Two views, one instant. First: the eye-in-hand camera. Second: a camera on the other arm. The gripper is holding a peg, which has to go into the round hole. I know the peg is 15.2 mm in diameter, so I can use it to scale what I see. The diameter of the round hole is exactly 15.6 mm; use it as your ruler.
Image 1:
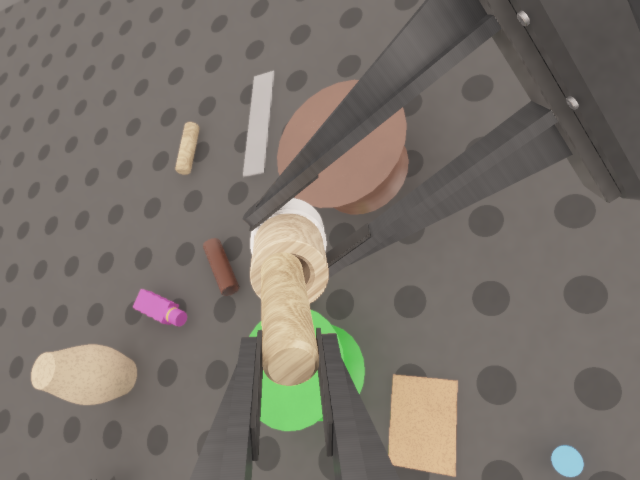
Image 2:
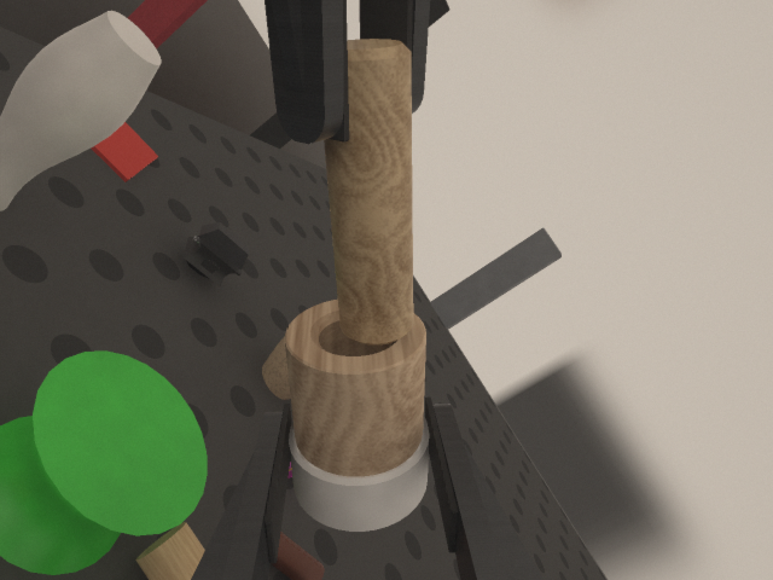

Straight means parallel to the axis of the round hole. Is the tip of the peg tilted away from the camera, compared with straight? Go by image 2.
Yes
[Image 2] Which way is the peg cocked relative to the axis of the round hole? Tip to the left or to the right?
Right
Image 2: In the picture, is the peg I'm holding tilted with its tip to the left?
No
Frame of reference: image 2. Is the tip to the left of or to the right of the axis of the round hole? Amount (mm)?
4 mm right
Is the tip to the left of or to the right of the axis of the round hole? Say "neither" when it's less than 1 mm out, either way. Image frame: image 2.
Right
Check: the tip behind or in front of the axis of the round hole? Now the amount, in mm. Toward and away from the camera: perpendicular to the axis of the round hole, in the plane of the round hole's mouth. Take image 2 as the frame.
0 mm
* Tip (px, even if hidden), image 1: [281, 269]
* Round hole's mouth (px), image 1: [289, 276]
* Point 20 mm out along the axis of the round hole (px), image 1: [290, 305]
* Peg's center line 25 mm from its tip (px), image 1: [285, 306]
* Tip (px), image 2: [377, 327]
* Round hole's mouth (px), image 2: [355, 330]
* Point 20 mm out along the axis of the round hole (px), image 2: [352, 241]
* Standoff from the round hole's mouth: 0 mm
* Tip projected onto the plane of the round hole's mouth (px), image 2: [377, 329]
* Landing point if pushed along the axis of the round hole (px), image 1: [281, 268]
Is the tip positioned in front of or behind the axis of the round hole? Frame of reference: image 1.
In front
